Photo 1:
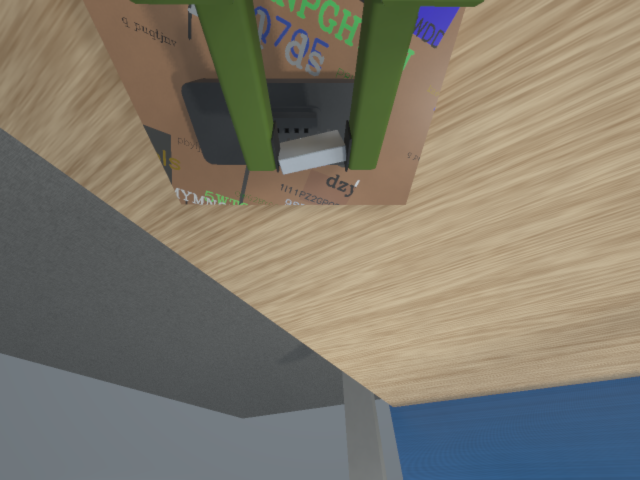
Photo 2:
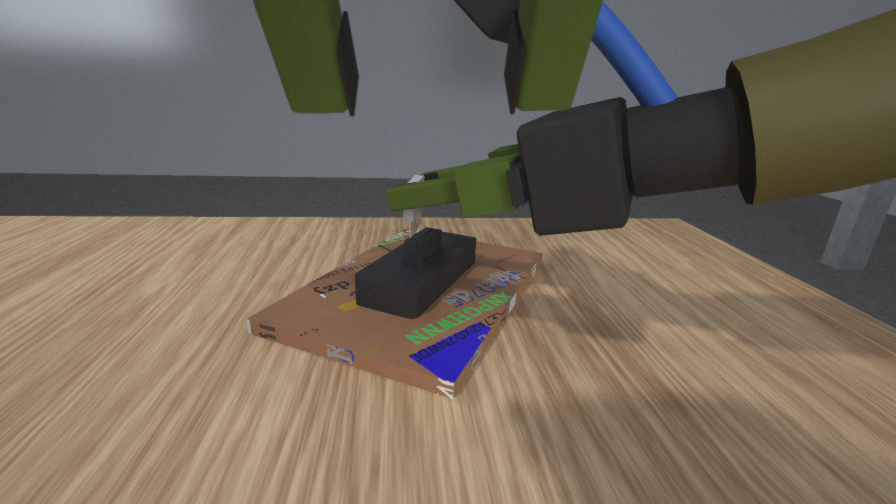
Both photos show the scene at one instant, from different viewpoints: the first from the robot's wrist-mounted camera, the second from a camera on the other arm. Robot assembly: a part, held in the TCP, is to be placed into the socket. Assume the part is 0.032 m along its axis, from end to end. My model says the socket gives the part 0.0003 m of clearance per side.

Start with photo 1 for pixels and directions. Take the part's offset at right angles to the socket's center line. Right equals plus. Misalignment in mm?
11.2 mm
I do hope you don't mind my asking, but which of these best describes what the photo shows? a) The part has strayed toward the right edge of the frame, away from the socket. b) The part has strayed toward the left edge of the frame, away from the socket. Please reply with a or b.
a
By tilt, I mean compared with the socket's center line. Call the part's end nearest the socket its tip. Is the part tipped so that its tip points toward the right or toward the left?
Its tip points toward the left.
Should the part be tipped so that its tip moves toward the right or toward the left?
Its tip should move toward the right.
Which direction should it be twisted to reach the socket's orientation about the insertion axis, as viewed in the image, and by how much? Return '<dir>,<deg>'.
clockwise,11
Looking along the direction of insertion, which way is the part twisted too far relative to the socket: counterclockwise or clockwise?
counterclockwise
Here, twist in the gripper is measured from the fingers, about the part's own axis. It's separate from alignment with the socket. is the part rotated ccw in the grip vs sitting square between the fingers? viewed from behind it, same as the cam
yes
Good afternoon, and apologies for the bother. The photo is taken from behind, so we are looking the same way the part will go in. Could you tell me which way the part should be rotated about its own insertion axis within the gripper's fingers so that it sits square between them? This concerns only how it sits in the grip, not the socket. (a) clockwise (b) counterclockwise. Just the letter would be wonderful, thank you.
a
